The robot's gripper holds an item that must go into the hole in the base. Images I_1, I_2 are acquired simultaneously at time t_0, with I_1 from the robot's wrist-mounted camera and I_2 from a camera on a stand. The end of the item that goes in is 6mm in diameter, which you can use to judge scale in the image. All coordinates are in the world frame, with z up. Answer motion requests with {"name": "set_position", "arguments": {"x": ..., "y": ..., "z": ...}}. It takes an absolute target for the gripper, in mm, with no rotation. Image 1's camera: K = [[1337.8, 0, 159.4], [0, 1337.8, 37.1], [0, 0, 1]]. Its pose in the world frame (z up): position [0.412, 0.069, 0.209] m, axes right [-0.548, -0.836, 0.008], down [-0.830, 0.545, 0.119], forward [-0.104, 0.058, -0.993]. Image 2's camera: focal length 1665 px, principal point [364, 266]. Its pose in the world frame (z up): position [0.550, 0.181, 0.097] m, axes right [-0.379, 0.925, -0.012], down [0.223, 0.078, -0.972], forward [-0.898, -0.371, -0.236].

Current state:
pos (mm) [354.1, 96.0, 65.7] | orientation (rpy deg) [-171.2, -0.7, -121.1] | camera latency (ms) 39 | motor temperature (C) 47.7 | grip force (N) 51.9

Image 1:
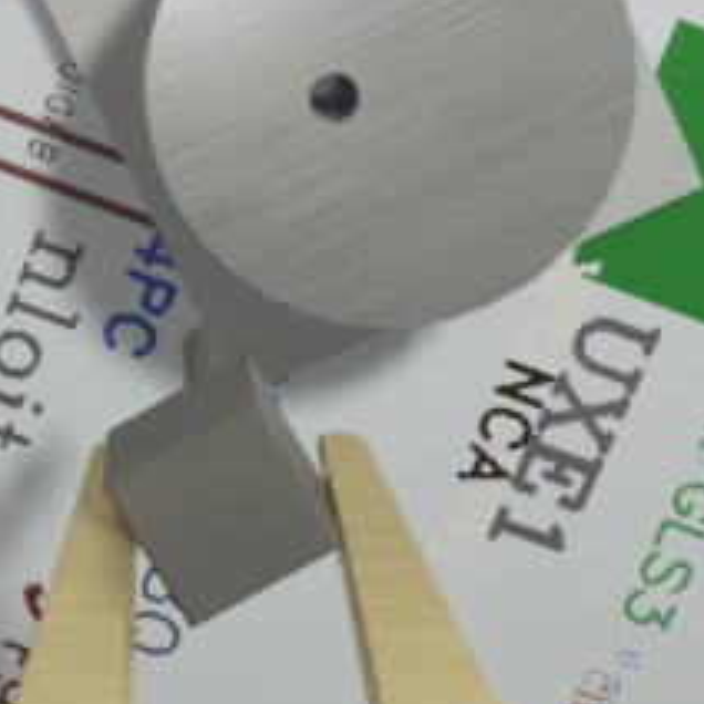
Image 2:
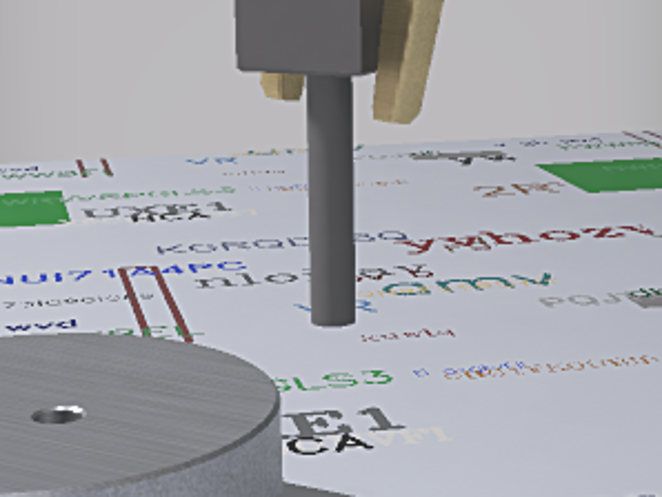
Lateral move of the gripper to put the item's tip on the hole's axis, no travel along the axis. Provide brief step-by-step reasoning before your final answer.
Now at [354.1, 96.0, 65.7]
Move by [16.2, -32.7, 0.0]
x: 354.1 + 16.2 = 370.3
y: 96.0 - 32.7 = 63.3
z: 65.7 + 0.0 = 65.7
So: {"name": "set_position", "arguments": {"x": 370.3, "y": 63.3, "z": 65.7}}
